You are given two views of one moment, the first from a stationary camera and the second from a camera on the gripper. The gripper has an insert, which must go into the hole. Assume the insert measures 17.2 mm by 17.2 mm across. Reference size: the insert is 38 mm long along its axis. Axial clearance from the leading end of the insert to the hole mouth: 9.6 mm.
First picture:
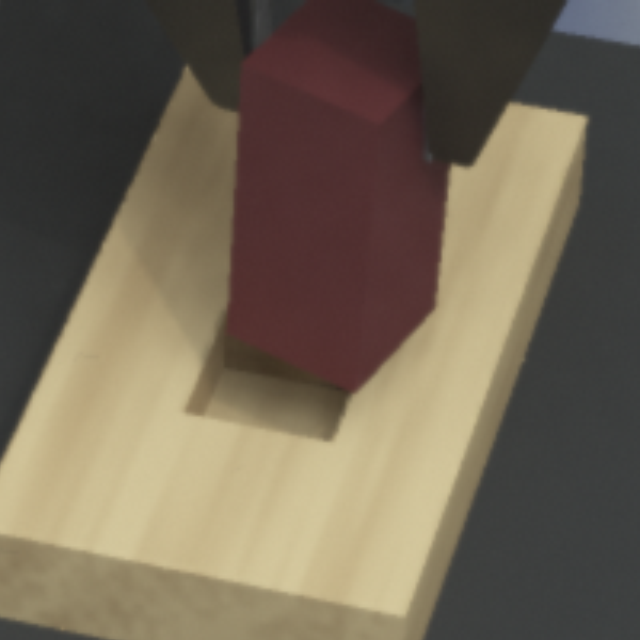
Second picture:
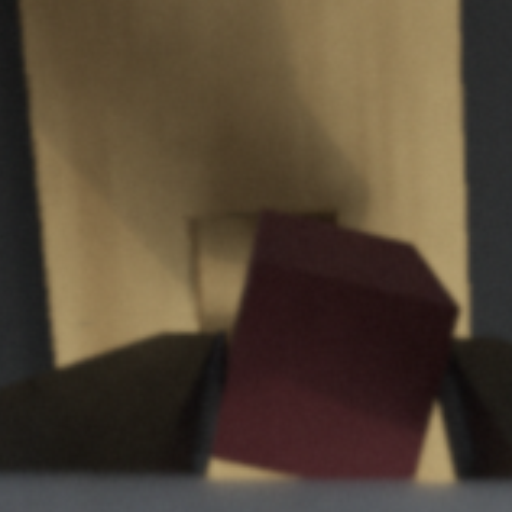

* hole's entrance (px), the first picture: (276, 374)
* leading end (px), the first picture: (331, 321)
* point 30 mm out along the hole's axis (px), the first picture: (281, 170)
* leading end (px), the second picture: (319, 299)
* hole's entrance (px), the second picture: (267, 288)
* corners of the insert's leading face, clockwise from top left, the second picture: (261, 206), (413, 243), (374, 389), (226, 355)
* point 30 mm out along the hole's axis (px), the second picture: (253, 342)
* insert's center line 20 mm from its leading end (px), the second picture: (325, 337)
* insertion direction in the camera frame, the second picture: [0.01, -0.20, 0.98]
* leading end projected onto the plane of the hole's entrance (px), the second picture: (319, 285)
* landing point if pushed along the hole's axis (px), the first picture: (329, 384)

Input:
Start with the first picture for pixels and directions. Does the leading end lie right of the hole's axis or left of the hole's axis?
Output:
right

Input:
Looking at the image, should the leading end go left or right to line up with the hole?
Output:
left

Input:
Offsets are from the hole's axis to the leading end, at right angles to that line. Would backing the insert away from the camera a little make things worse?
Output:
No

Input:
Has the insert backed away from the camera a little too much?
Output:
No

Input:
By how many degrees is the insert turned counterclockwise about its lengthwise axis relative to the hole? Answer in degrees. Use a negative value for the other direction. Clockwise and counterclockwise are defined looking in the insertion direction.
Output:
-16.9

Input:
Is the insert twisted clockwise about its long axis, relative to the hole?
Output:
yes

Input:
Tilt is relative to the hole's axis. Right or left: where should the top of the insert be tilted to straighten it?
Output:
left

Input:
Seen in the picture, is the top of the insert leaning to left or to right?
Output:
right

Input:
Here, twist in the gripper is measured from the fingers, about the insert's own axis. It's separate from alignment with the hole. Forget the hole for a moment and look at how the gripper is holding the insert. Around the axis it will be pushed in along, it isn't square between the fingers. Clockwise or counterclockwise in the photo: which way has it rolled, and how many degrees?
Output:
clockwise, 12.8 degrees

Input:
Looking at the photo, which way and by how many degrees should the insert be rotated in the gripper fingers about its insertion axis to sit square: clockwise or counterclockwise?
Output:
counterclockwise, 12.8°

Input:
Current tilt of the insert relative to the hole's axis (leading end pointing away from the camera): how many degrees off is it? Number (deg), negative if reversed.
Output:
0.8
